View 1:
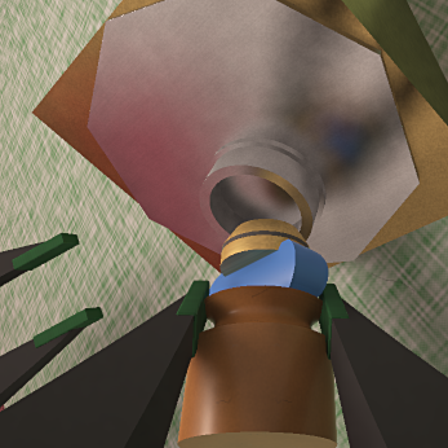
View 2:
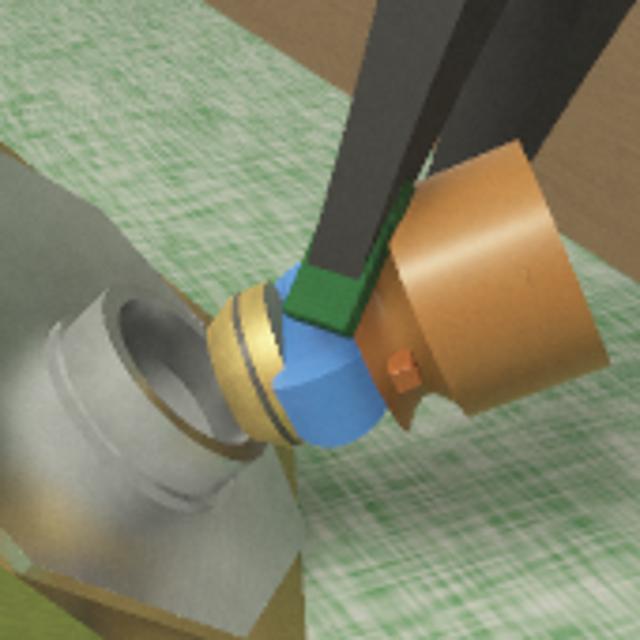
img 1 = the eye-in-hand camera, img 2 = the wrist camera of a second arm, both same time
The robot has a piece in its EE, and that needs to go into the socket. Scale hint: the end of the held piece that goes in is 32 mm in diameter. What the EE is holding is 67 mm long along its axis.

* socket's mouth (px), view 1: (254, 212)
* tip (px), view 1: (267, 235)
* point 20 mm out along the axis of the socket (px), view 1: (236, 252)
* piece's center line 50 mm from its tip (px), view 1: (260, 382)
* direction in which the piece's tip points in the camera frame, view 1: [0.00, -0.77, 0.64]
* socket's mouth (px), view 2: (187, 369)
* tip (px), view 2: (234, 382)
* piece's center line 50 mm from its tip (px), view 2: (477, 286)
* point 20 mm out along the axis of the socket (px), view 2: (259, 306)
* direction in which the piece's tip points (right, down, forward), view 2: [-0.88, 0.37, 0.29]
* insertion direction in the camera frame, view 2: [-0.67, 0.62, 0.42]
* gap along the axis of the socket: 4 mm
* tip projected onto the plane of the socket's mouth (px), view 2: (218, 395)
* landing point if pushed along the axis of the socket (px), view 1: (270, 227)
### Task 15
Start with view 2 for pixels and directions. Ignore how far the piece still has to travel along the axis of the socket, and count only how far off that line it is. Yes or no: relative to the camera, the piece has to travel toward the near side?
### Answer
Yes
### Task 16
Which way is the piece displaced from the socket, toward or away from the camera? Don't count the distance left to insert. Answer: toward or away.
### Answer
away
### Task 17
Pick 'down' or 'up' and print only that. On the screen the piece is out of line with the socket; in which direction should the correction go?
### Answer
up
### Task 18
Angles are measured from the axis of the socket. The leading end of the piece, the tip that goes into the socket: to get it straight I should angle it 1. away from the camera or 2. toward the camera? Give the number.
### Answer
1
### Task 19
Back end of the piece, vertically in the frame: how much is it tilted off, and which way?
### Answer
18.9°, down
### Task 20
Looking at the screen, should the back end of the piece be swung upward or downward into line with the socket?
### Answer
upward
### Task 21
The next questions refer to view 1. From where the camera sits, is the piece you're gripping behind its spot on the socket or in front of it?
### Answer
Behind
